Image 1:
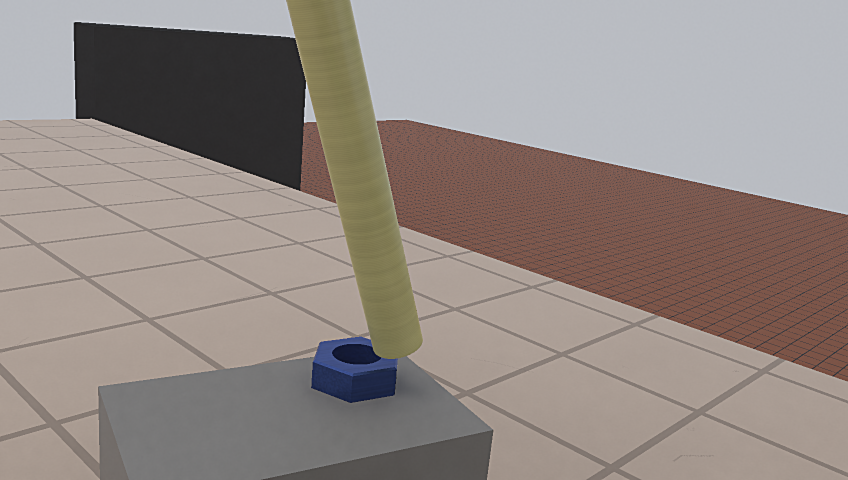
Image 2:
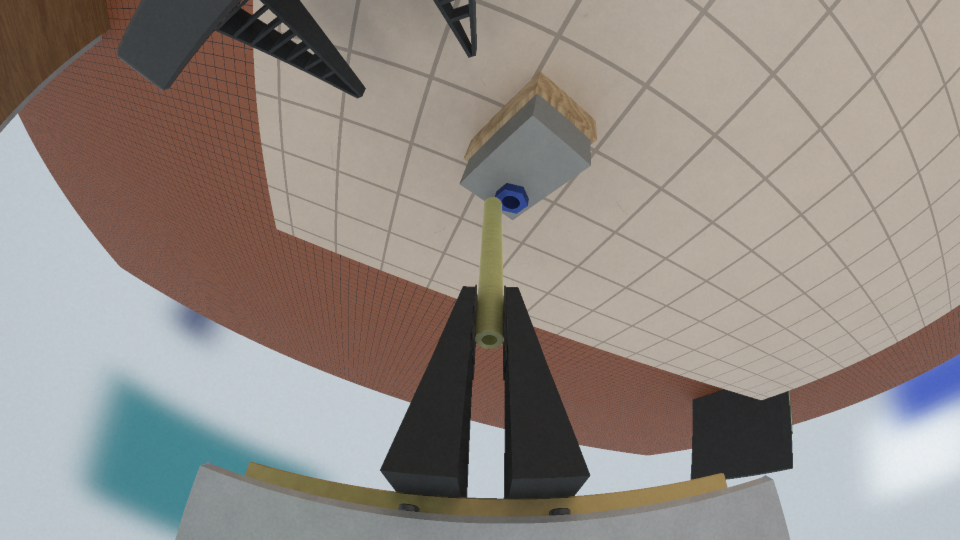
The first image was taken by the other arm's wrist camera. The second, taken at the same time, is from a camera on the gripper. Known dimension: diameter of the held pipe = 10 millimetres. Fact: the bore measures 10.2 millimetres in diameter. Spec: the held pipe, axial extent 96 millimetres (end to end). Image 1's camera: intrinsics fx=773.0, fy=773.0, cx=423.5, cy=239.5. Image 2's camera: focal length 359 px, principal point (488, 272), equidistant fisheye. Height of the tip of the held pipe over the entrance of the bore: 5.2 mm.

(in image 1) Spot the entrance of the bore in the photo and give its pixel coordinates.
(357, 353)
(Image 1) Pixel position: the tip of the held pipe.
(398, 343)
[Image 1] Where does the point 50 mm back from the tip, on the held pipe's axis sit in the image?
(341, 100)
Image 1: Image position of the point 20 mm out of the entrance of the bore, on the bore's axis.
(364, 260)
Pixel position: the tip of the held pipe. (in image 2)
(492, 204)
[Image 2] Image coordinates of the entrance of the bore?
(510, 202)
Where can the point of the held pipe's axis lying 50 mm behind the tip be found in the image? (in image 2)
(491, 259)
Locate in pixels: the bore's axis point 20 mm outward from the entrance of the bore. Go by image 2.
(505, 228)
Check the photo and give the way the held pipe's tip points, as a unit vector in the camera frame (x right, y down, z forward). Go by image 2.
[0.02, -0.63, 0.78]
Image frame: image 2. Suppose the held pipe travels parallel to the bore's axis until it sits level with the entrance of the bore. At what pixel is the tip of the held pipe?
(494, 198)
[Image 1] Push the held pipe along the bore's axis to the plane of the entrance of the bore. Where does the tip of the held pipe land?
(395, 367)
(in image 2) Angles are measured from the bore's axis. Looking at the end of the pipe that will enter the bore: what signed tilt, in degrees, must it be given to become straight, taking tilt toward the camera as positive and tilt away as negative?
18°
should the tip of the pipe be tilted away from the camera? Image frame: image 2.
no
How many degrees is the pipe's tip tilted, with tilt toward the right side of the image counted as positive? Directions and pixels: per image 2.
-7°
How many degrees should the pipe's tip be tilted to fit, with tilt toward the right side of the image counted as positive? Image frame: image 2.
7°
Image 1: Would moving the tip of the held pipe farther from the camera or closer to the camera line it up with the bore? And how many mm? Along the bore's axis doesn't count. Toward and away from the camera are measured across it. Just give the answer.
Farther, 5.2 mm
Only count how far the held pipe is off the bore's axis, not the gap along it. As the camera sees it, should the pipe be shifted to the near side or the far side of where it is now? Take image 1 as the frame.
the far side
